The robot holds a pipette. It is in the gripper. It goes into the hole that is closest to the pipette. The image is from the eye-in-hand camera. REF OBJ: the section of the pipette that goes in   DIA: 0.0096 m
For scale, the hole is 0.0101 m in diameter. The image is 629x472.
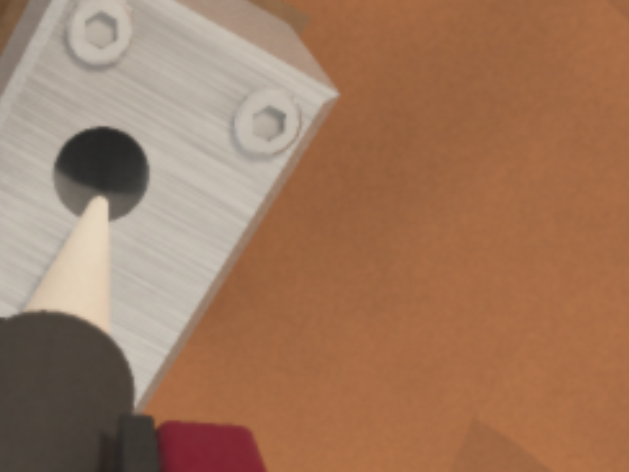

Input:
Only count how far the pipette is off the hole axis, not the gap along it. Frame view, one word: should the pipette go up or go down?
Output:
up
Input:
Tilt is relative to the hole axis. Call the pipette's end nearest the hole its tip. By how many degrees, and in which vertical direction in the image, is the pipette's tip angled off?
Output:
5° up
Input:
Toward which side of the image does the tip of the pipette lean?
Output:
Right
